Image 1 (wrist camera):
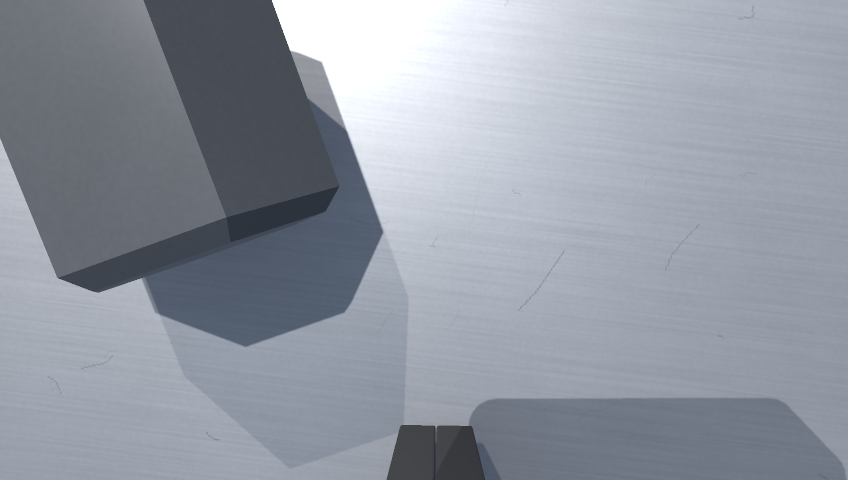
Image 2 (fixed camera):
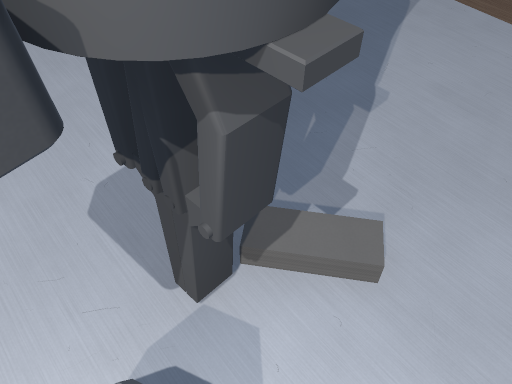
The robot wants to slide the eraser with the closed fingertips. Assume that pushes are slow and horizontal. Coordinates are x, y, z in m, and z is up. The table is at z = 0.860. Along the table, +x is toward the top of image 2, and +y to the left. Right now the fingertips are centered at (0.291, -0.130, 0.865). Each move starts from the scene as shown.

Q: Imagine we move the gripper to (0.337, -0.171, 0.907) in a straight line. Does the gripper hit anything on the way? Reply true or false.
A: true

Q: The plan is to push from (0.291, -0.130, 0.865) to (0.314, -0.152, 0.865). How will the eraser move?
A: It slides, and turns clockwise by about 25° (seen from above).

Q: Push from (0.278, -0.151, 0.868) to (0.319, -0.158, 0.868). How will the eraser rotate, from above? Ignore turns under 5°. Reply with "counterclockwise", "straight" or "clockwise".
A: clockwise

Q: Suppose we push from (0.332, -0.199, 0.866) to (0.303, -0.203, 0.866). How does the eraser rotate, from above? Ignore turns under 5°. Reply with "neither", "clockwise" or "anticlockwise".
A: clockwise

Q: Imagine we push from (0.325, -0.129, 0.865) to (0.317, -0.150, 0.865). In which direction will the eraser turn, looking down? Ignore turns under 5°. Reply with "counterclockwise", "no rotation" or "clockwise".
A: no rotation
